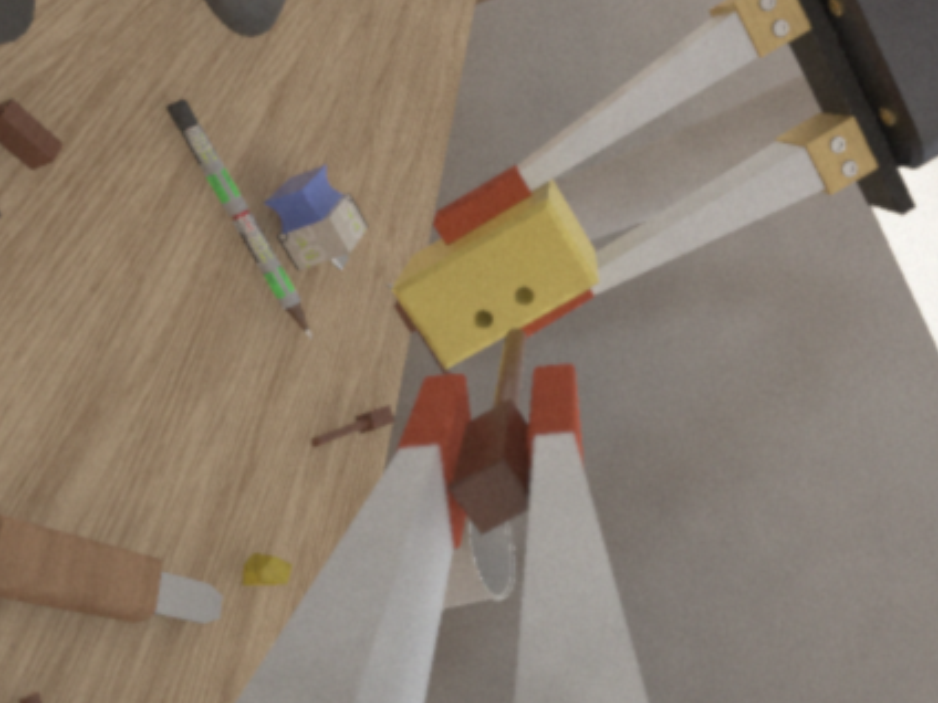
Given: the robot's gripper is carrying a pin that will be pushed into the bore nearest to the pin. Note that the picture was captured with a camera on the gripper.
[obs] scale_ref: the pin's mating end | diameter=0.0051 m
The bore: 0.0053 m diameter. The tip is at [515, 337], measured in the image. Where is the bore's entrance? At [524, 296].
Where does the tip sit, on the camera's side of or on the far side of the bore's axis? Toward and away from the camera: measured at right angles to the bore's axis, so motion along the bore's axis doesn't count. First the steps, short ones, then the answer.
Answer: Tip at [515, 337], bore at [524, 296]
Gap along the axis ≈ 23.4 mm
Pushed straight in, it lands at [520, 307]
Its miss has a component of 11.3 px away from the camera
Scale that way ≈ 3.56 px/mm
Offset = 11.3 / 3.56 = 3.2 mm
=> far side
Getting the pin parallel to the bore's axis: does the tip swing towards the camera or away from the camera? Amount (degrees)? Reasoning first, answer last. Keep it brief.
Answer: Tip at [515, 337]
50 mm back along its center line: [501, 432]
If it were straight, that would be at [501, 432]
The difference has a component of 0.0 px away from the camera
At about 4.92 px/mm, that's 0.0 / 4.92 = 0.0 mm
Its rear end leans asin(0.0 / 50) = 0° that way
=> 0°
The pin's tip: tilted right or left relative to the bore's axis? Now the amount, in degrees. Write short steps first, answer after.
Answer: Tip at [515, 337]
50 mm back along its center line: [501, 432]
If it were straight, that would be at [501, 432]
The difference has a component of 0.0 px right
At about 5.43 px/mm, that's 0.0 / 5.43 = 0.0 mm
Its rear end leans asin(0.0 / 50) = 0° that way
=> 0°
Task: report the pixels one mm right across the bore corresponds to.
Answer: 3.8
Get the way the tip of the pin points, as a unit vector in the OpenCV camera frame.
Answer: [-0.07, -0.27, 0.96]
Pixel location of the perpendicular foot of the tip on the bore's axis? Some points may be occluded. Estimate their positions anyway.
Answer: [520, 325]
